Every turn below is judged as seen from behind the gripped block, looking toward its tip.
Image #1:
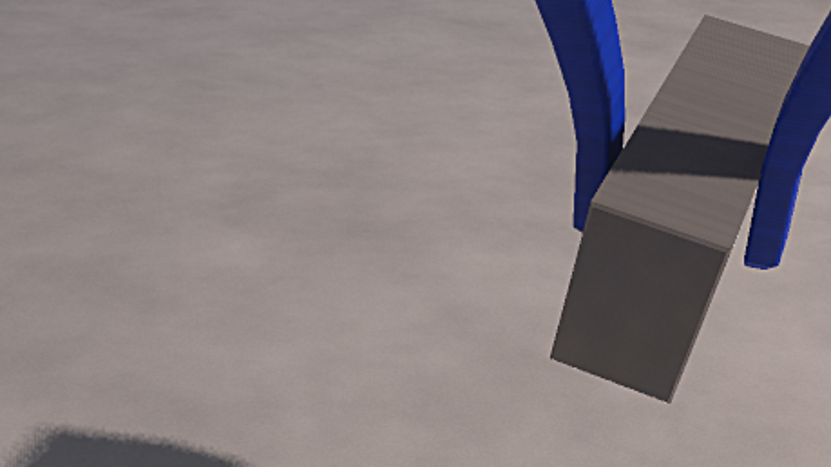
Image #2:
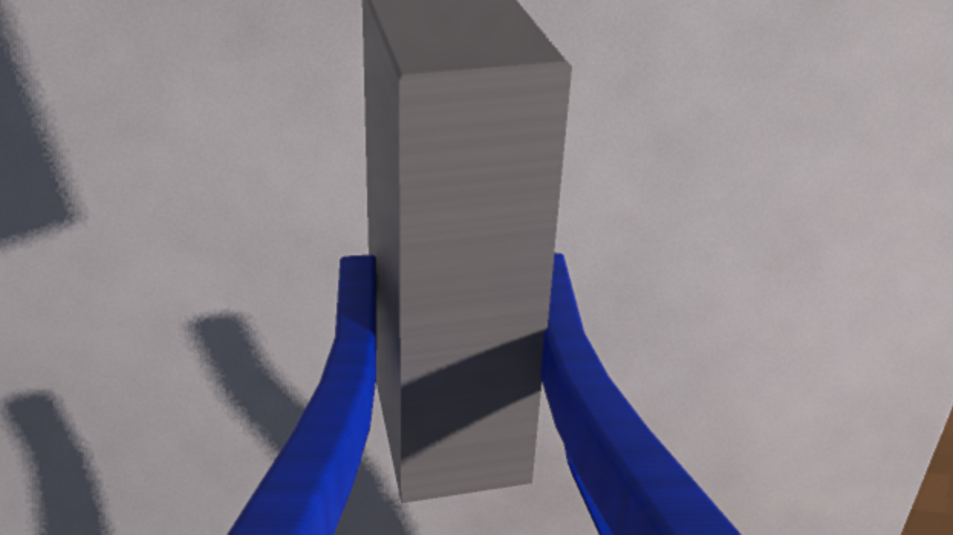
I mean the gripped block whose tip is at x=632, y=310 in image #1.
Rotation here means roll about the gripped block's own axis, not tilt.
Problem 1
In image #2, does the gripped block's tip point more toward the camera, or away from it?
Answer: Away

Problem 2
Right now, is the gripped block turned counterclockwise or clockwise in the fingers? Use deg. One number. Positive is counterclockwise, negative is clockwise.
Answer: 9

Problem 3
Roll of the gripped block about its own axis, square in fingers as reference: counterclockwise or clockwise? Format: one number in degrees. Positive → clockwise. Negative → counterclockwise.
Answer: -9
